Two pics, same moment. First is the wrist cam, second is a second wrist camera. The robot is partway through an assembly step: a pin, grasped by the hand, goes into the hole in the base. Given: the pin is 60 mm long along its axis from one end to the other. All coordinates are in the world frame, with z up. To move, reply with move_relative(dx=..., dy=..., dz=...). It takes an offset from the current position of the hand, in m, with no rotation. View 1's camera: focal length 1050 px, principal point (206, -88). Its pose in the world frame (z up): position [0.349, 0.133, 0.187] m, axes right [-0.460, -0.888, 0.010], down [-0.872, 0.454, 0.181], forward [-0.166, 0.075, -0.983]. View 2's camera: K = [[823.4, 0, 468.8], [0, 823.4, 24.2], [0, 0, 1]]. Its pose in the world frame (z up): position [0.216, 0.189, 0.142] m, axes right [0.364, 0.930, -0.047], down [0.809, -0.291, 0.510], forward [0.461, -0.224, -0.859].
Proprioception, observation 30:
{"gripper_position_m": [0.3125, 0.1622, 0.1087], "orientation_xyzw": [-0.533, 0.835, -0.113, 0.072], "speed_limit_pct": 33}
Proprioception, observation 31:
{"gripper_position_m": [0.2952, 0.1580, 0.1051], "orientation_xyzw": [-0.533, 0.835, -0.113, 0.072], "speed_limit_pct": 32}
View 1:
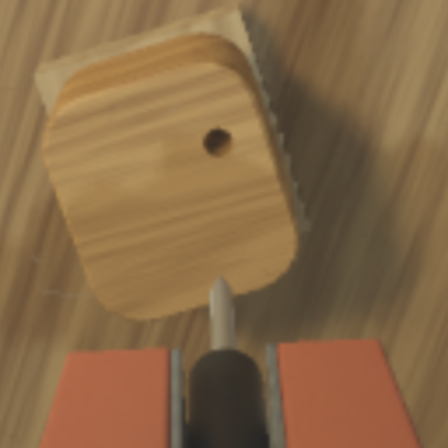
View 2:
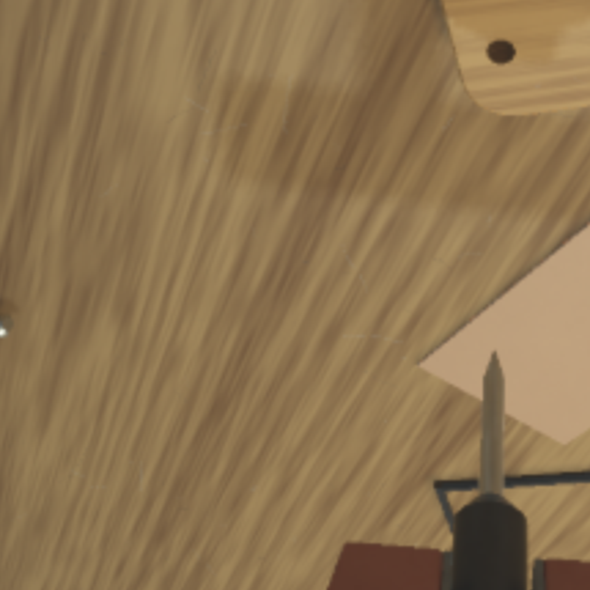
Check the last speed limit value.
32%
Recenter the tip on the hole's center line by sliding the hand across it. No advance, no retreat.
move_relative(dx=-0.0065, dy=0.0024, dz=0.0000)
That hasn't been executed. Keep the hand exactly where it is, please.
move_relative(dx=0.0000, dy=0.0000, dz=0.0000)
